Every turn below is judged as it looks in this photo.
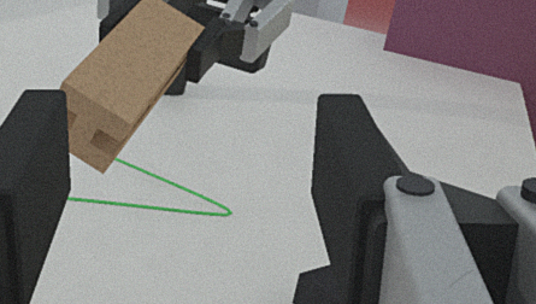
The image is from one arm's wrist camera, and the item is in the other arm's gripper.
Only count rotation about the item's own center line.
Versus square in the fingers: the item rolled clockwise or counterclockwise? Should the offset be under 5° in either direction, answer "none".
Clockwise
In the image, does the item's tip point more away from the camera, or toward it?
Toward
